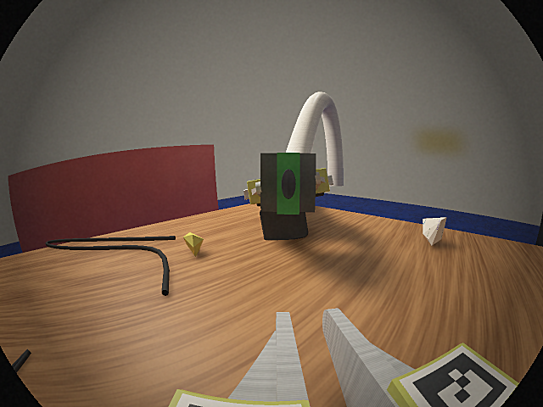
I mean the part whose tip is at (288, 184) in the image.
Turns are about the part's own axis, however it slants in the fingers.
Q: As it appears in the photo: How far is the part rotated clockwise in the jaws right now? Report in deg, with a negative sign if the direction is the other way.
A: 10.3
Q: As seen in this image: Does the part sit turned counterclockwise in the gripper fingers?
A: no
